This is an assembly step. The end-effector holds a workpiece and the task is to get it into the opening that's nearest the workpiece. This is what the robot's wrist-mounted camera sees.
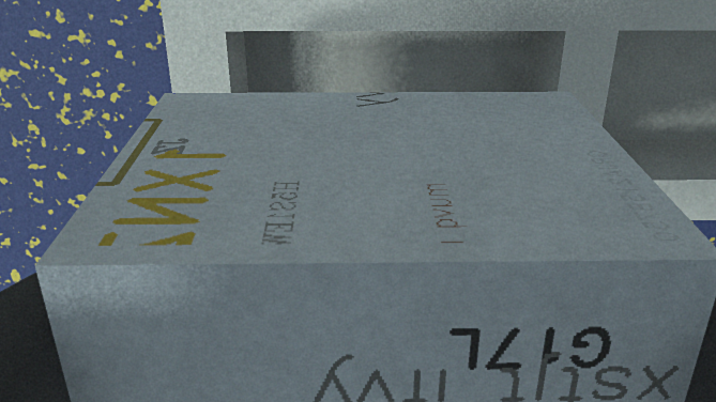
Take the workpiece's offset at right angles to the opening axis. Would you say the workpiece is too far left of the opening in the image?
Yes

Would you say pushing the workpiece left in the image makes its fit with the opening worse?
Yes

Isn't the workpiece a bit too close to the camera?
No

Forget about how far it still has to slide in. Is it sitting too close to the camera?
No
